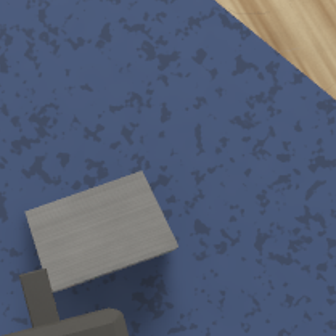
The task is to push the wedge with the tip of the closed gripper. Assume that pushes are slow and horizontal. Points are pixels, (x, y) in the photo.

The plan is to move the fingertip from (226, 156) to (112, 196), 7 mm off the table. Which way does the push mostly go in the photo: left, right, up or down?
left

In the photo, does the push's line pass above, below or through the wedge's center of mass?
Above it

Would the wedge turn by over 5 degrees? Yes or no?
Yes
